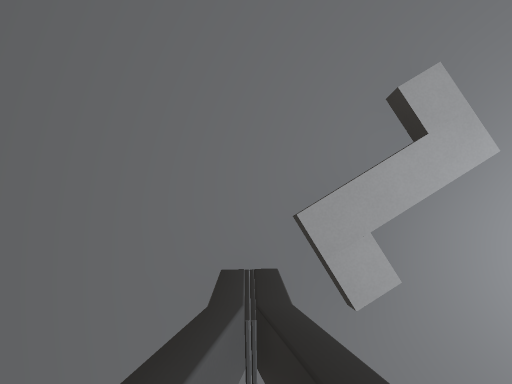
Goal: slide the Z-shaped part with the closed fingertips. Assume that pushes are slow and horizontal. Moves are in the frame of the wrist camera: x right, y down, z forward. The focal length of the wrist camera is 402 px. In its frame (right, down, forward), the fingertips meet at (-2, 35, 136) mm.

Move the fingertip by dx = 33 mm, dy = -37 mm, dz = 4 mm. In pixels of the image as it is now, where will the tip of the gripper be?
(344, 185)

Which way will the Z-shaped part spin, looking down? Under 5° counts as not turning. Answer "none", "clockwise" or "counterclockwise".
clockwise

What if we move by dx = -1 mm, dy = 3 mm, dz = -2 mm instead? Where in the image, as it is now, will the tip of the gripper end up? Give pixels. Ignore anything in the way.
(247, 306)
